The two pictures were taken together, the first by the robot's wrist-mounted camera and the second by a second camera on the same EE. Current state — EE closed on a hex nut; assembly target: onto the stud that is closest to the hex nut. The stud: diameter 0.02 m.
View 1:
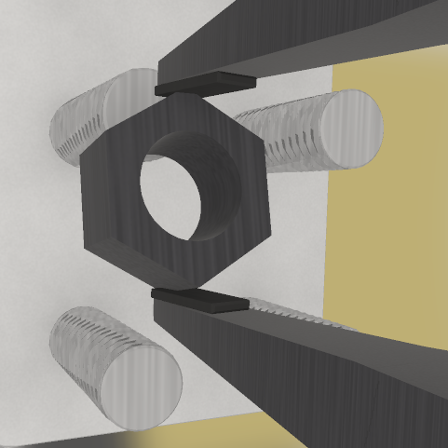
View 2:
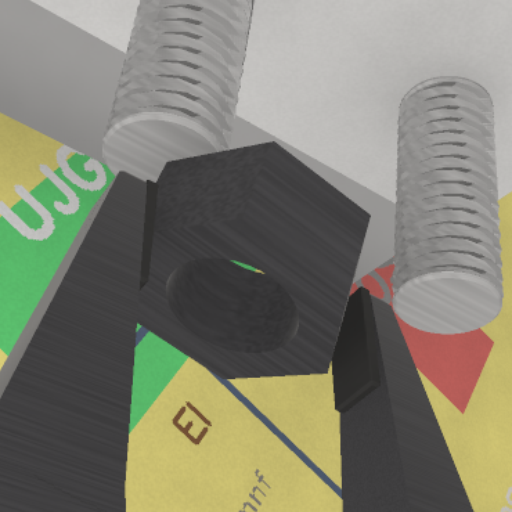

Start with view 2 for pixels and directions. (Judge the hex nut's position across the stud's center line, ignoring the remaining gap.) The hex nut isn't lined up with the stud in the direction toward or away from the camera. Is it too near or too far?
Too far
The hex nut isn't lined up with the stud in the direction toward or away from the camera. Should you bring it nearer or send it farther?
Nearer
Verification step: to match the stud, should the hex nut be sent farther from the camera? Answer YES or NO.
NO
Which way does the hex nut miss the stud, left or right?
right
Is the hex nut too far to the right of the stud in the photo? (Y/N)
Y
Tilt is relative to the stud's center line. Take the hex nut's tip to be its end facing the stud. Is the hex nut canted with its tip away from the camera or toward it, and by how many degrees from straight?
Tip away from the camera, 6°
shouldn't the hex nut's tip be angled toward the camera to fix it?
yes
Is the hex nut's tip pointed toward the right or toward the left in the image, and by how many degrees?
Toward the right, 10°
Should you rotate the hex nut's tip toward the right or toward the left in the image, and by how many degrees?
Toward the left, 10°
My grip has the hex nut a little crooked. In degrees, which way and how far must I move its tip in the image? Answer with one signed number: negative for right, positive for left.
10°
